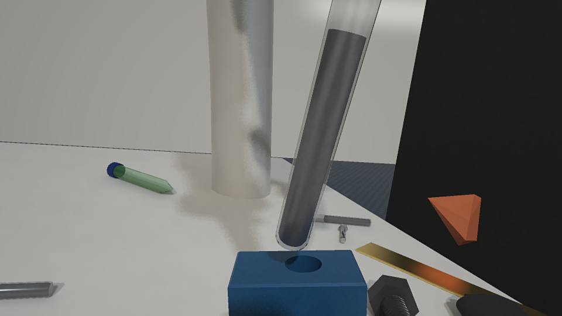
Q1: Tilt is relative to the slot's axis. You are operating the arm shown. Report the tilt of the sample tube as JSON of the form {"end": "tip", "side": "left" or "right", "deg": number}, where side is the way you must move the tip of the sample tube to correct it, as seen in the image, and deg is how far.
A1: {"end": "tip", "side": "right", "deg": 13}

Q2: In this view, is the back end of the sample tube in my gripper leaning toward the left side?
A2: No

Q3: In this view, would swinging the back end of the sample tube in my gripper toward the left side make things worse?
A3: No

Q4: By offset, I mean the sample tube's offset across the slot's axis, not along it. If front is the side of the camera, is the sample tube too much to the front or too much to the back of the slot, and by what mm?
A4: Too much to the front, 3.5 mm.

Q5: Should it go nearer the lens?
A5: No

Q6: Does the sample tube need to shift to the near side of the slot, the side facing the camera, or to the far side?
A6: far

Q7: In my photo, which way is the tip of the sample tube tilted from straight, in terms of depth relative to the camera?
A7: Away from the camera

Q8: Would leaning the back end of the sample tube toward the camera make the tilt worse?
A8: Yes

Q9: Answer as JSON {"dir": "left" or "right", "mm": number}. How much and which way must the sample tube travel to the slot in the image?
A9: {"dir": "right", "mm": 3.0}
